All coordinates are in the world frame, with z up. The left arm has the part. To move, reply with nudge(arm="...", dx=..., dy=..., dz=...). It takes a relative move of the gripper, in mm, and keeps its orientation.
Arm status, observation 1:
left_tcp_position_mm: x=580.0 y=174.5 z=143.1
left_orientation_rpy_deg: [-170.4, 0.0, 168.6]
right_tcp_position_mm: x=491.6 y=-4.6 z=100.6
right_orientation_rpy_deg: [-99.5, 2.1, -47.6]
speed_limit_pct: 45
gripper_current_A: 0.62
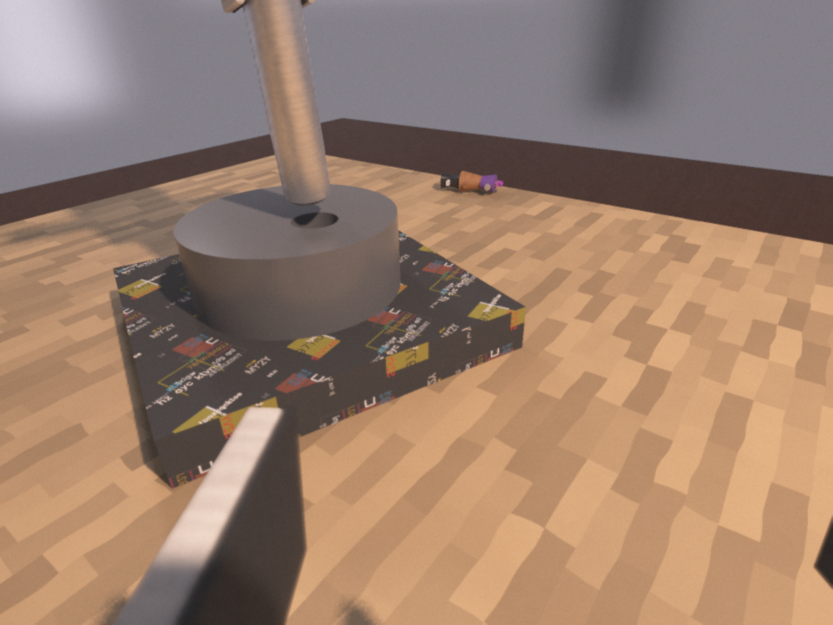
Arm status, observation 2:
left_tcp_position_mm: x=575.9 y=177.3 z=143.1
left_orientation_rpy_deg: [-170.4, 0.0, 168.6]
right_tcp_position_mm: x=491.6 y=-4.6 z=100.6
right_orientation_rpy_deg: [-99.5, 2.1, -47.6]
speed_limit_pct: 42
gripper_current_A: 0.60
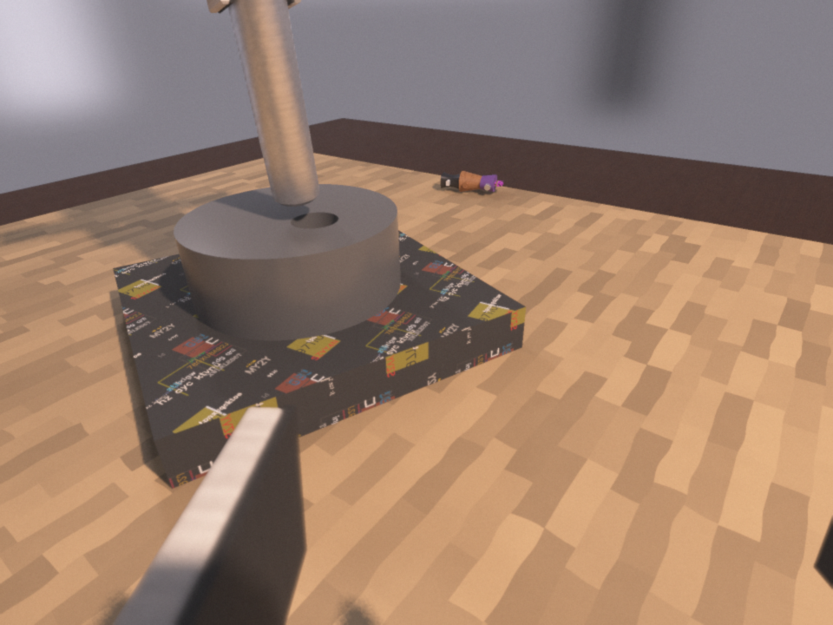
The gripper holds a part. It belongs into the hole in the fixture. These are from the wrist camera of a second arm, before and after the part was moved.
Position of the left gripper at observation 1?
x=580.0 y=174.5 z=143.1
